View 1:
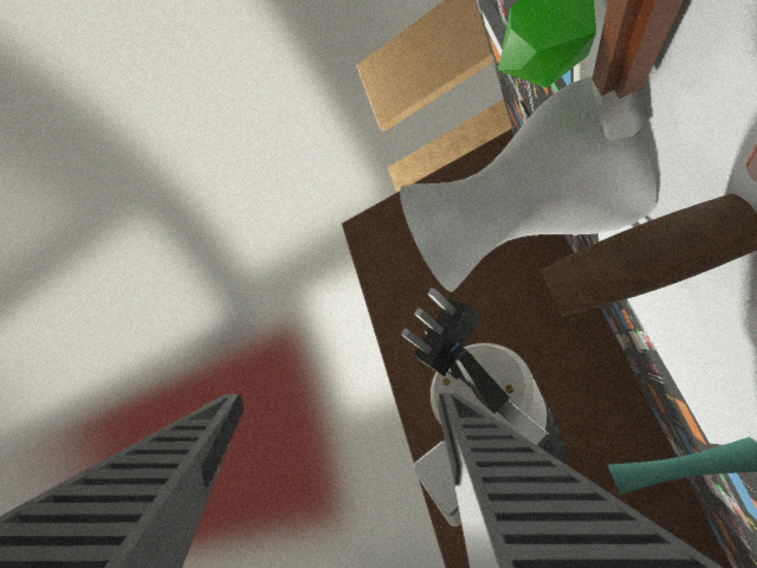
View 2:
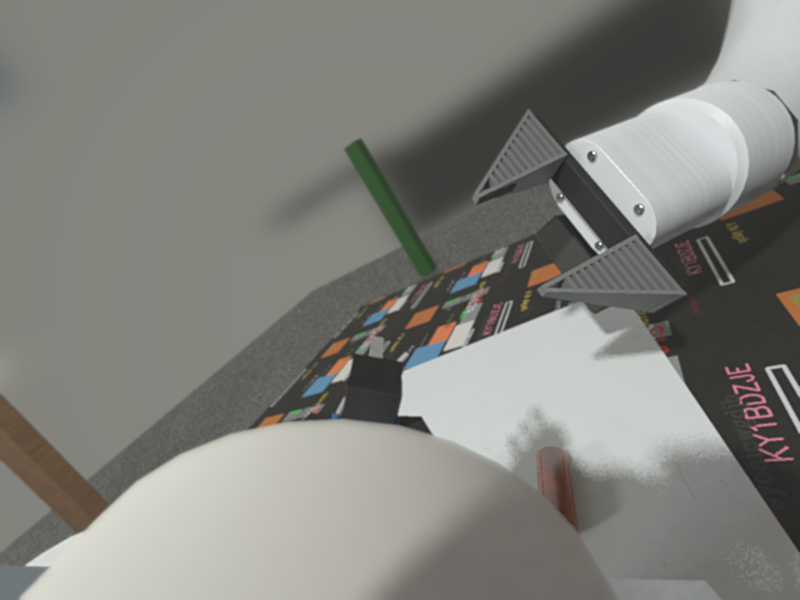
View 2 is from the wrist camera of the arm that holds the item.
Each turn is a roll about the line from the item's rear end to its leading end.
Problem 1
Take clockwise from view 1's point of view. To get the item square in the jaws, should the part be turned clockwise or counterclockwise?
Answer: clockwise
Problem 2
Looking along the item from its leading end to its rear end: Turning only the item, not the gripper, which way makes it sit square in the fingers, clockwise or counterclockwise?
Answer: clockwise
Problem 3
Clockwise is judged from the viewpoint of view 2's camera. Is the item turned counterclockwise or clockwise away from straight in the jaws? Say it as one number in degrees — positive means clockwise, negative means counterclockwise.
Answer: 9
